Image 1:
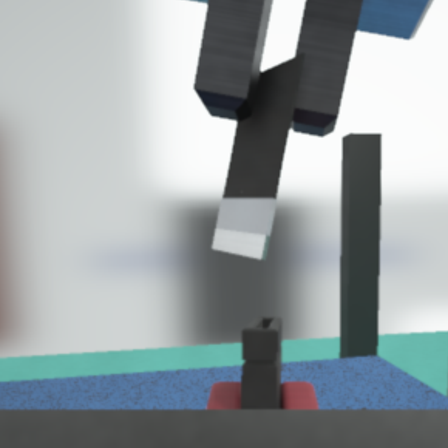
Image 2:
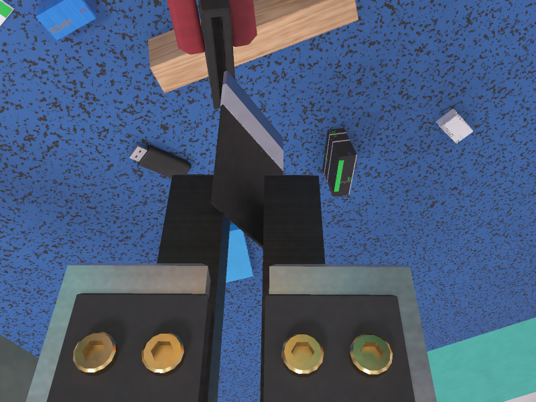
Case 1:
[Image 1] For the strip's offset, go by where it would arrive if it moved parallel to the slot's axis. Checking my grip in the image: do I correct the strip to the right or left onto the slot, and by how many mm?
Right, 5.3 mm
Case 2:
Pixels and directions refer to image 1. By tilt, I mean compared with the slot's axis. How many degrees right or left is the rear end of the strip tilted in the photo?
11° right.
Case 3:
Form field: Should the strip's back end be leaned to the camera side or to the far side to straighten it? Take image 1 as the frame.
The back end should be leaned 3° to the far side.
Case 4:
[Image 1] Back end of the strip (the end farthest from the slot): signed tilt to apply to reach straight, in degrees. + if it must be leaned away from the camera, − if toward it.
3°
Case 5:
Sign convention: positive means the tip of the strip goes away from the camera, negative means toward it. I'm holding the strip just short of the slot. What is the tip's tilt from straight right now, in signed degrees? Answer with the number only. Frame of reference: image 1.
3
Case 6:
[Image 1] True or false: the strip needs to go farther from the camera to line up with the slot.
False
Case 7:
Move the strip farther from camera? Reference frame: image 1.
No
